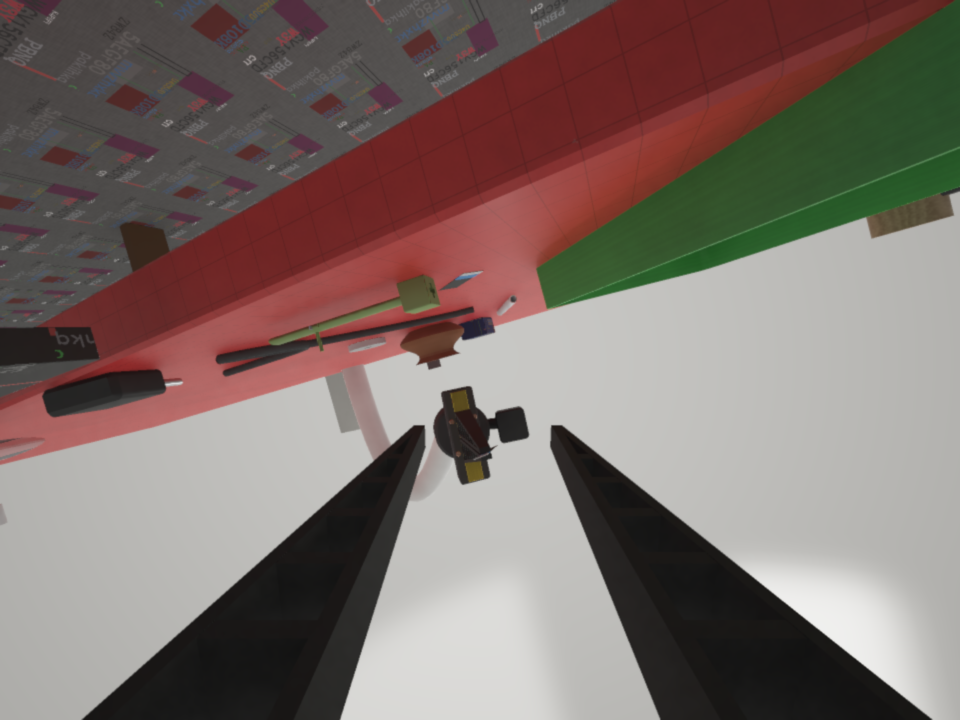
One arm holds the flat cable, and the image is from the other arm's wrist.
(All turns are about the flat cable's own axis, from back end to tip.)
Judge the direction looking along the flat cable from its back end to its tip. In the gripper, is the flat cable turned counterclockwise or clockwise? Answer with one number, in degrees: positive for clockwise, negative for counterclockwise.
12
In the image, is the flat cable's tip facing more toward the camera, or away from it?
Toward
